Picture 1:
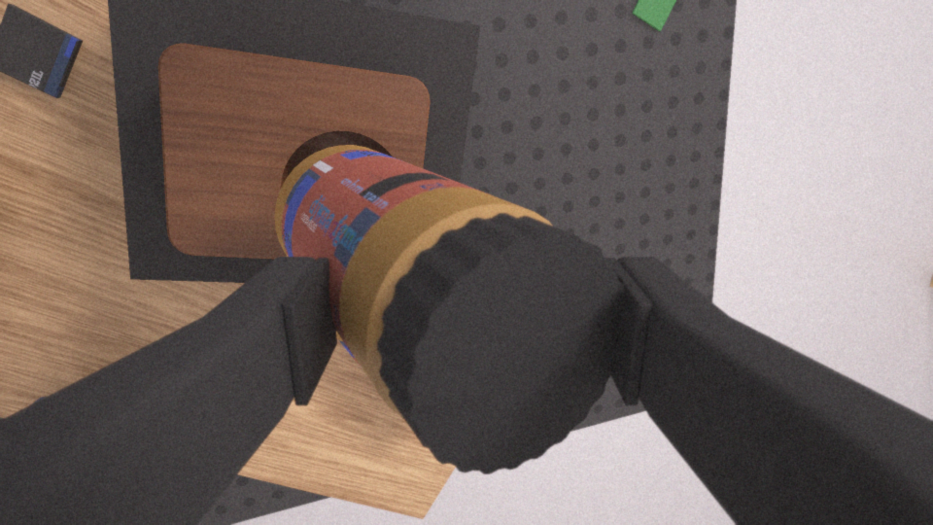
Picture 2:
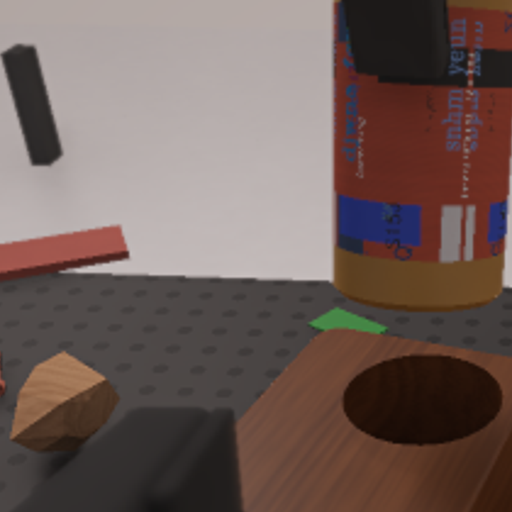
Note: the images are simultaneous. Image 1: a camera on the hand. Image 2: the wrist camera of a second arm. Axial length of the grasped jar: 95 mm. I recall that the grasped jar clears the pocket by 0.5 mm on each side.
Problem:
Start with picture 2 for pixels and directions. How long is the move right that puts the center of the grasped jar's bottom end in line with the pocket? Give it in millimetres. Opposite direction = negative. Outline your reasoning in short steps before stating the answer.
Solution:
Leading end at (418, 292), pocket at (422, 396)
Gap along the axis ≈ 32.0 mm
Pushed straight in, it lands at (422, 396)
Its miss has a component of 0.3 px left
Scale that way ≈ 3.68 px/mm
Offset = 0.3 / 3.68 = 0.1 mm
Answer: 0.1
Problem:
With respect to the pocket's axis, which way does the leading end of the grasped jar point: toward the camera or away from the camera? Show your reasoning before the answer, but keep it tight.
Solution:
If it were straight, the grasped jar would be seen about 62° from end-on
It's seen about 76° from end-on
Its back end leans 76 - 62 = 14° away from the camera, so its leading end points toward the camera
Answer: toward
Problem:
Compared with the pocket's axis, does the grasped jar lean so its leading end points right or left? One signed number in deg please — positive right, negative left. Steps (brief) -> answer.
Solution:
Leading end at (418, 292)
30 mm back along its center line: (422, 170)
If it were straight, that would be at (413, 179)
The difference has a component of 8.9 px right
At about 4.21 px/mm, that's 8.9 / 4.21 = 2.1 mm
Its back end leans asin(2.1 / 30) = 4° that way, so its leading end points left
Answer: -4
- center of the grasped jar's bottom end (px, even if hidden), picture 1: (346, 215)
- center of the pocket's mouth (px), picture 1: (344, 192)
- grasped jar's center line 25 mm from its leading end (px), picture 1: (374, 237)
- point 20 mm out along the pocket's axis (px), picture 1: (345, 205)
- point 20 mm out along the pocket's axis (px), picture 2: (420, 333)
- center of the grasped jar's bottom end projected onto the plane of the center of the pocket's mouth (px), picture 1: (344, 192)
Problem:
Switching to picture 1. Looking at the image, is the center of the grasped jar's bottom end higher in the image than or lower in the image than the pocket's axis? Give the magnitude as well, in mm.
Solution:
0.1 mm higher
